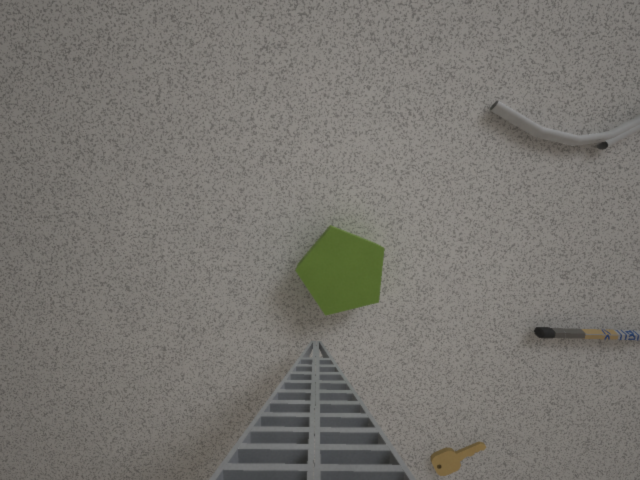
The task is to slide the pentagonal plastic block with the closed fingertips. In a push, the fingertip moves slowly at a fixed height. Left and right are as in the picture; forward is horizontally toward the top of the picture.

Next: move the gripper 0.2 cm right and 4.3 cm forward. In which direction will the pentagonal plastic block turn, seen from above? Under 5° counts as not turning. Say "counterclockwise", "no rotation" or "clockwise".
clockwise

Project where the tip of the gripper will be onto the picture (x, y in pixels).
(319, 284)

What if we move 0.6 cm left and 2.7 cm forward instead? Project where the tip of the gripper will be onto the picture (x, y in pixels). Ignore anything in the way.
(307, 307)

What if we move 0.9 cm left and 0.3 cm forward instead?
(303, 340)

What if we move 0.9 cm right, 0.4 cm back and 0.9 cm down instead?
(328, 341)

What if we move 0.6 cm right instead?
(325, 343)
